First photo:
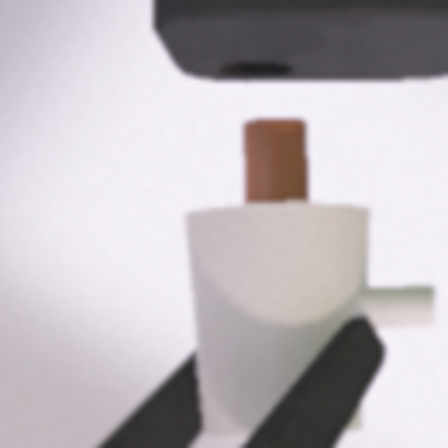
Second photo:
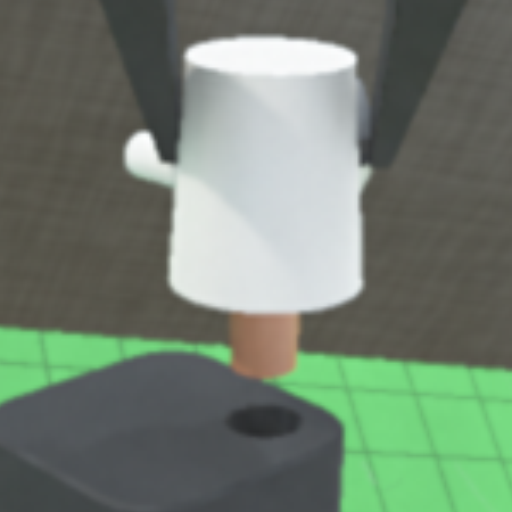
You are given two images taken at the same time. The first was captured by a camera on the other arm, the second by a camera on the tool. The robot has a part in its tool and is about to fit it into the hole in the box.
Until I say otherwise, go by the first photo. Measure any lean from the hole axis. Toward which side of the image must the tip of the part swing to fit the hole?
Right

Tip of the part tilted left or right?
Left

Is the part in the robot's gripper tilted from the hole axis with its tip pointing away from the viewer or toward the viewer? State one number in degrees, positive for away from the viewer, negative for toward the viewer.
-1

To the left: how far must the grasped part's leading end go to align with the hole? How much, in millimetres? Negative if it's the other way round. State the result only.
+2.0

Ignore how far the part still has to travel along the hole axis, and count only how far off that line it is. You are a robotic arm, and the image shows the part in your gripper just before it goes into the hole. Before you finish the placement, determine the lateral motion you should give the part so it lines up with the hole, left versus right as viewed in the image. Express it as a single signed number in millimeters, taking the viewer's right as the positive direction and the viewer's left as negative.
-2.0 mm

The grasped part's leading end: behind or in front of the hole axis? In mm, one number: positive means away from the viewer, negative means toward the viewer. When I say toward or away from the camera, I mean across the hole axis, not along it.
+1.5

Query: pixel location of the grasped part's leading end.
(274, 121)

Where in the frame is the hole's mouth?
(256, 69)

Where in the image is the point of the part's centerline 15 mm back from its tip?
(278, 261)

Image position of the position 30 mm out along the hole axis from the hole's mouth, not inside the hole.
(255, 353)

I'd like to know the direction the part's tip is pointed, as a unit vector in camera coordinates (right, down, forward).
[-0.03, -1.00, 0.08]

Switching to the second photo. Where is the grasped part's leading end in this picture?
(263, 366)

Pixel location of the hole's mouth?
(263, 420)

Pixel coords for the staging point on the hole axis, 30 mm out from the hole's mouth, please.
(270, 147)

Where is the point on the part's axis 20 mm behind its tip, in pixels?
(267, 184)

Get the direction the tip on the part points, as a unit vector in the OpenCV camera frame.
[-0.02, 0.91, 0.42]

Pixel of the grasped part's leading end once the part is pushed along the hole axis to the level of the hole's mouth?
(262, 410)

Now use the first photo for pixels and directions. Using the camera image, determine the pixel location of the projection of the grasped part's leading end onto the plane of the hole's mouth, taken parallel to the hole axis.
(274, 72)

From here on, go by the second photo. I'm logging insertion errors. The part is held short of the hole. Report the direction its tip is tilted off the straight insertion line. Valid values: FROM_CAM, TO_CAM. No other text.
TO_CAM

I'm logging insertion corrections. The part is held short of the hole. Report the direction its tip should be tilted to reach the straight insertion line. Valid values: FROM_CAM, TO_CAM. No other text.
FROM_CAM
